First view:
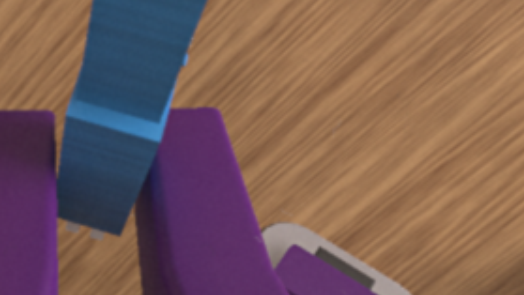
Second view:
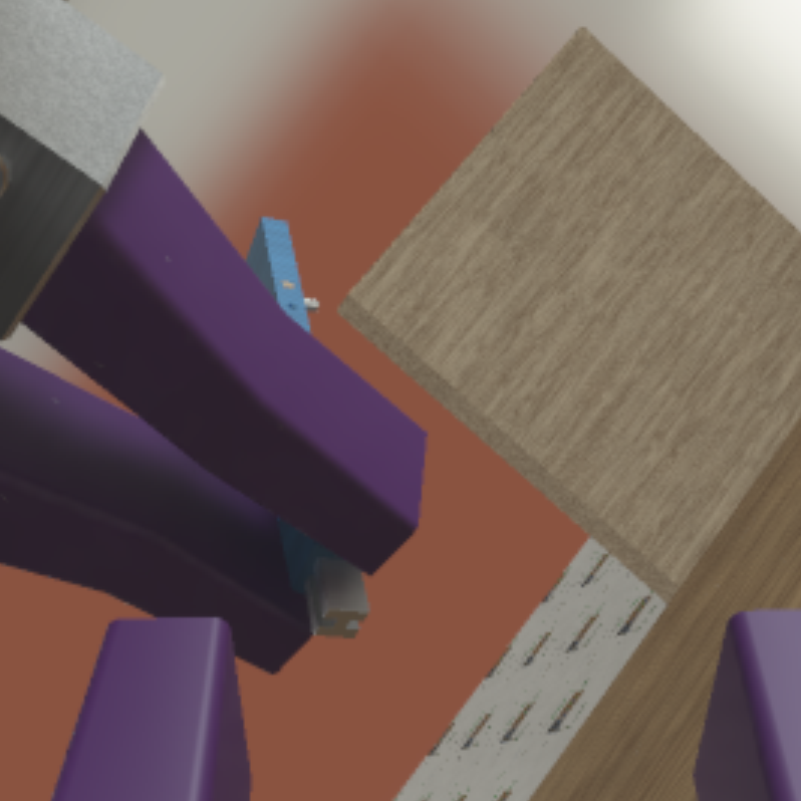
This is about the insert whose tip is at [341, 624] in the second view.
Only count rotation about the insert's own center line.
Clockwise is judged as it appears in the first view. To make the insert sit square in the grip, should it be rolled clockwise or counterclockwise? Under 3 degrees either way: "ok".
Counterclockwise

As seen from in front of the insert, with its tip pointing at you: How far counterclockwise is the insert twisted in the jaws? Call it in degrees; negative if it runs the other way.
17.2

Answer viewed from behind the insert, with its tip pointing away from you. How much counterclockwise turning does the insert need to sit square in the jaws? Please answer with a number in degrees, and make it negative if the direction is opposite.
17.2

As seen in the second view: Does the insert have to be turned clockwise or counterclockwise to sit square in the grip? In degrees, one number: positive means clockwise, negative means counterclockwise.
17.2
